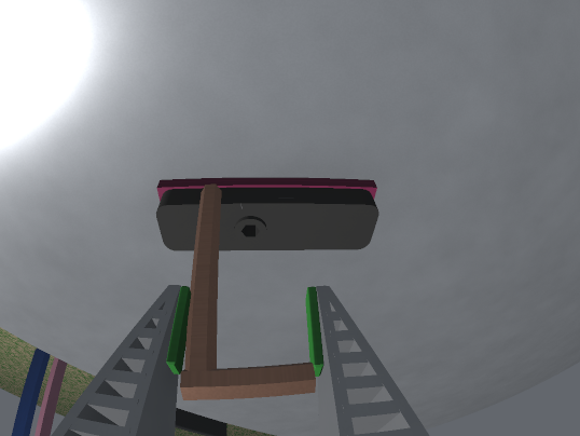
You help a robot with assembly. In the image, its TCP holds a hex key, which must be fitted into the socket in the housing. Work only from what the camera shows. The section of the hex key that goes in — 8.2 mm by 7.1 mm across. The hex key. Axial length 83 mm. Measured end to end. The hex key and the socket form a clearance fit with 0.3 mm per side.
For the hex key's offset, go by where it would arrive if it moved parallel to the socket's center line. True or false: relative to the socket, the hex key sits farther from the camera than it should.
False
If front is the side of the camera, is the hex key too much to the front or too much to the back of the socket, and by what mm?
Too much to the front, 25.6 mm.
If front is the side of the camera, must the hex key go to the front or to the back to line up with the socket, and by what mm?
To the back, 25.6 mm.
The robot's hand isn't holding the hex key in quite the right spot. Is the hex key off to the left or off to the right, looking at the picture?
It's off to the left.
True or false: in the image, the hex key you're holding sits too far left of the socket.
True
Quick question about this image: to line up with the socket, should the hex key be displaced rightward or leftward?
It should be displaced rightward.
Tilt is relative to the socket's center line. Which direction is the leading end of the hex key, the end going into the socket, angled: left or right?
left
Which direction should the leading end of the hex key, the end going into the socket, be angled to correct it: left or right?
right
